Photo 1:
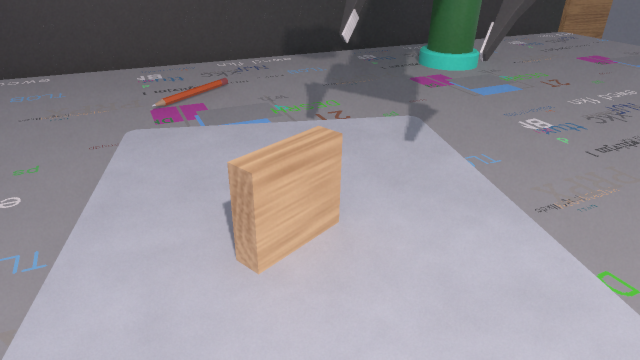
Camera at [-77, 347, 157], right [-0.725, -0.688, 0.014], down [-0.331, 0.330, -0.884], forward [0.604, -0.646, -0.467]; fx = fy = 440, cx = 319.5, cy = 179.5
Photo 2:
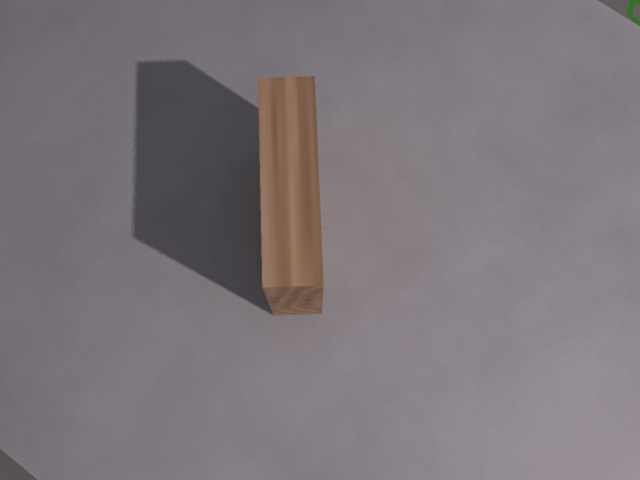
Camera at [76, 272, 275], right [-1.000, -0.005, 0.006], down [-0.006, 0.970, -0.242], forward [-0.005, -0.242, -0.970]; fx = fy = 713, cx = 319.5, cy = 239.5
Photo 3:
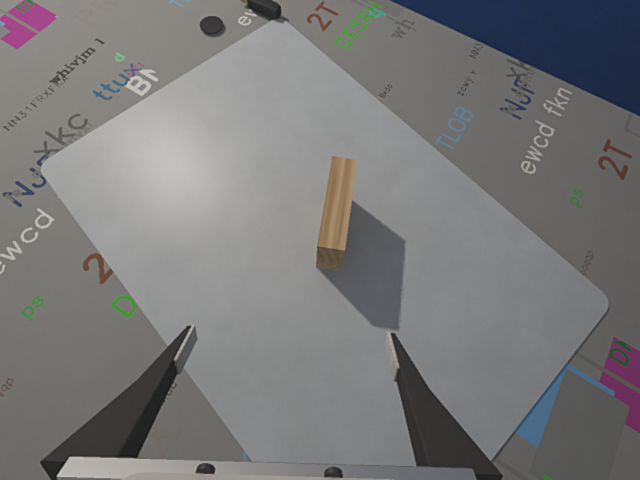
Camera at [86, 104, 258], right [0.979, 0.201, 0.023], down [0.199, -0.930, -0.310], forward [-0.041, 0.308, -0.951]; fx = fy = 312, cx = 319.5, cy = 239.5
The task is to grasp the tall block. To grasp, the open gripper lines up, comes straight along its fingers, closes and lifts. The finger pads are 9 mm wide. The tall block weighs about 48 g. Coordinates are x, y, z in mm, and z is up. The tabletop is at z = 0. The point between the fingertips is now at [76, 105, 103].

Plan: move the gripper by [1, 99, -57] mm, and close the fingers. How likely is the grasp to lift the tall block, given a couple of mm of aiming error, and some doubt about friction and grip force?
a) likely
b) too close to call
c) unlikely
a

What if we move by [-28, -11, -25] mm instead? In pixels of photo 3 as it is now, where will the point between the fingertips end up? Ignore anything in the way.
[240, 345]

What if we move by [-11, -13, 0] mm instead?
[262, 358]
